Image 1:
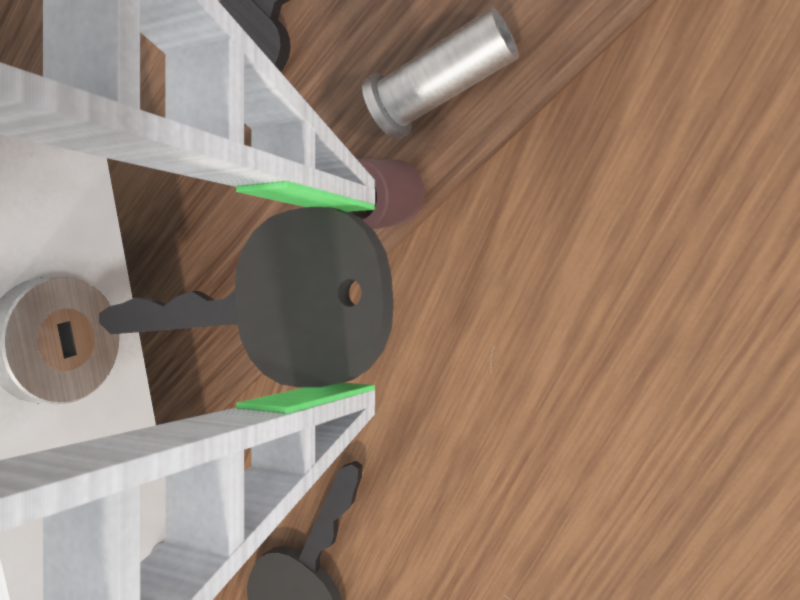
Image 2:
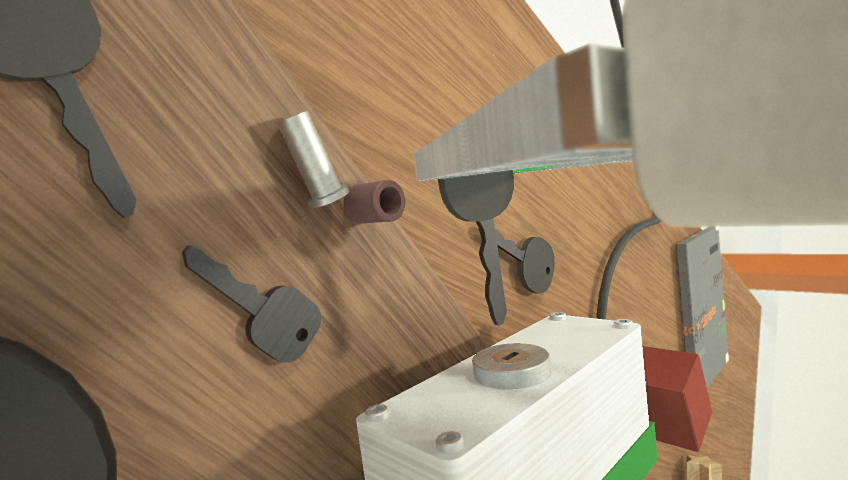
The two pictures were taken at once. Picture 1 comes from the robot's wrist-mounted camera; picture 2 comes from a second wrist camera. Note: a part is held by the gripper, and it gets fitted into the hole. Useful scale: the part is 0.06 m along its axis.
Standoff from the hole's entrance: 1.18 cm
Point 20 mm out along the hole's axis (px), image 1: (139, 339)
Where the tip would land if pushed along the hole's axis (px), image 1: (62, 319)
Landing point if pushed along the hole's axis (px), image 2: (503, 360)
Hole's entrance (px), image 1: (66, 339)

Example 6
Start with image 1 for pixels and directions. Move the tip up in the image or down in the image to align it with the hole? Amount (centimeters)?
0.40 cm down
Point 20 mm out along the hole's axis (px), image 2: (503, 295)
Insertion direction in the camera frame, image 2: [0.13, 0.99, 0.10]
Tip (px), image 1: (104, 318)
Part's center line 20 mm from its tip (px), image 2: (489, 262)
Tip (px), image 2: (498, 324)
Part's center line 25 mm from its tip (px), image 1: (203, 308)
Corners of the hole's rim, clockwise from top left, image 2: (500, 358), (513, 351), (520, 353), (507, 360)

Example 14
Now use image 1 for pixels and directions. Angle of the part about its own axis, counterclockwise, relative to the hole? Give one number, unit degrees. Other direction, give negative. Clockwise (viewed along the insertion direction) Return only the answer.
-10.9

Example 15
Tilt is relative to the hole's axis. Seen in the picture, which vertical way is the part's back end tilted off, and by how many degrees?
Up, 2.7°

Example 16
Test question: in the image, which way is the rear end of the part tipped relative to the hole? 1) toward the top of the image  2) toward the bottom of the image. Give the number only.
1

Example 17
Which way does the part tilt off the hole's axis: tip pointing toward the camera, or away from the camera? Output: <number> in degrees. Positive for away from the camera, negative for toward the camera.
0.8

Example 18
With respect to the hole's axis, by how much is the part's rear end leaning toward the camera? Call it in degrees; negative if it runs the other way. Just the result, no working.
0.8

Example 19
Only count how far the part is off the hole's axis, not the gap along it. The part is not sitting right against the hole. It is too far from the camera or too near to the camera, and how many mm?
Too near to the camera, by 0.9 mm.
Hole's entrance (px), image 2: (510, 356)
